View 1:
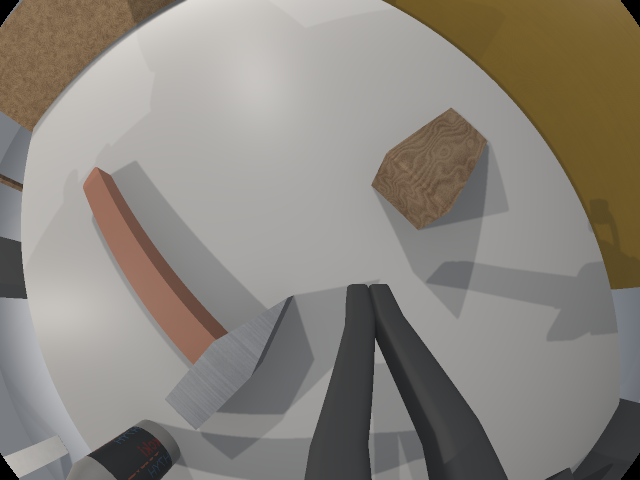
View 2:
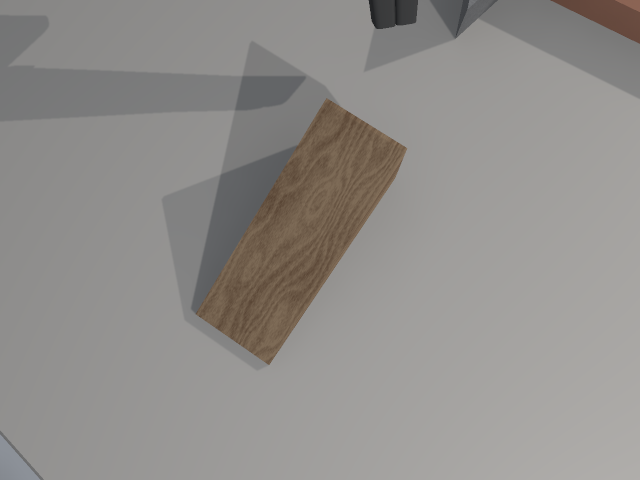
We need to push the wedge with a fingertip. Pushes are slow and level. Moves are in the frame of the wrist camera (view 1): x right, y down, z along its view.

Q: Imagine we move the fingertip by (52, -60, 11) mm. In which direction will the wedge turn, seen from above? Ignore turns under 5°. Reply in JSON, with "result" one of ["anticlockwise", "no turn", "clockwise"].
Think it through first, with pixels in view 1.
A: The push goes from (367, 295) to (449, 180).
In view 1, it goes mostly up.
The center of mass is at (435, 162). Projected to the push's height, it's at (446, 150).
The push's line passes right of the center of mass.
Pushing up, right of the center of mass, turns it counterclockwise.
Answer: {"result": "anticlockwise"}
